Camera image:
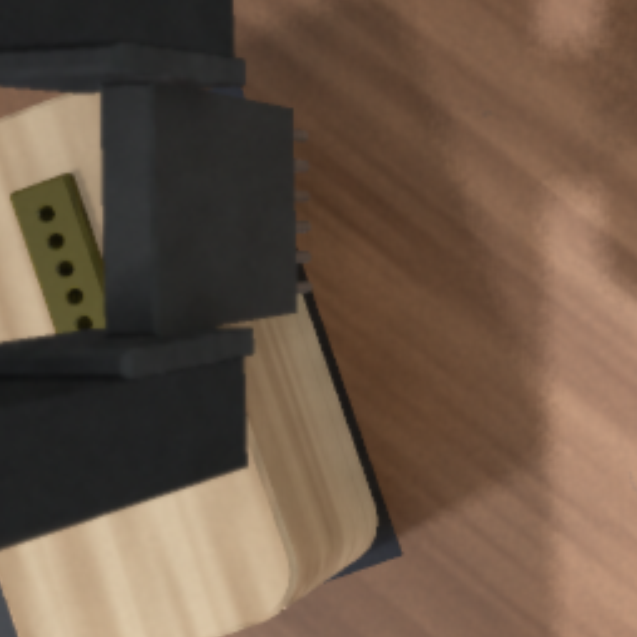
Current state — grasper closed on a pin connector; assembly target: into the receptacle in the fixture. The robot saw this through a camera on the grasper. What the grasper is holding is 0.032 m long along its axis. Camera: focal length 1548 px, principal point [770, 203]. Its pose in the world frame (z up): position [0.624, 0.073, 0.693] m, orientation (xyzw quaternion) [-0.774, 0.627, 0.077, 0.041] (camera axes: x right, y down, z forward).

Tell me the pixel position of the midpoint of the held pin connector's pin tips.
[304, 211]
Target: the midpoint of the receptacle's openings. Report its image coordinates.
[69, 282]
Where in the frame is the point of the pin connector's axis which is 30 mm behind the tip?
[141, 209]
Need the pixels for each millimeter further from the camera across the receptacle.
11.2
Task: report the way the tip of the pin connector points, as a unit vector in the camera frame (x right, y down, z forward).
[0.05, 0.01, 1.00]
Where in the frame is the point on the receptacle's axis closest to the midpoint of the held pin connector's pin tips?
[50, 283]
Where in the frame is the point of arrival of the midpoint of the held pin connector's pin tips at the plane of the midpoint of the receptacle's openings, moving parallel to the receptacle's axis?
[317, 211]
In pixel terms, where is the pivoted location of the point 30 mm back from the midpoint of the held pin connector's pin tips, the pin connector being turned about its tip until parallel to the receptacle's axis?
[141, 209]
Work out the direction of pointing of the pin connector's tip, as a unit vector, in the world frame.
[-0.07, 0.11, -0.99]
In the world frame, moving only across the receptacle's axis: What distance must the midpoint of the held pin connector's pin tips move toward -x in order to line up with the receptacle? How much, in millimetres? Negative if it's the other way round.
10.5
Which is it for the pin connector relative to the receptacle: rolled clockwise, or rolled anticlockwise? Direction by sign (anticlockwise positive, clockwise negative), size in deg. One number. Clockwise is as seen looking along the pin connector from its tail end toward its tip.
-18
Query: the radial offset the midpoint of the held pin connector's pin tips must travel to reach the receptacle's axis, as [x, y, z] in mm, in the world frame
[-10.5, 19.9, 2.9]
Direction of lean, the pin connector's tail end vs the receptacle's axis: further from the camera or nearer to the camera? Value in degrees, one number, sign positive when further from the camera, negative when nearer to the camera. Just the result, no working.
0
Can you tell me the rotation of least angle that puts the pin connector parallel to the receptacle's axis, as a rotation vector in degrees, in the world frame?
[0, 0, 0]
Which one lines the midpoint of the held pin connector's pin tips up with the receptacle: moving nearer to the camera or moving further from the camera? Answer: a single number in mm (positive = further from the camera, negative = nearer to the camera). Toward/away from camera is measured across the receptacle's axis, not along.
22.1
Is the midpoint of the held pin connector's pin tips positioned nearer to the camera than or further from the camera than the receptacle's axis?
nearer
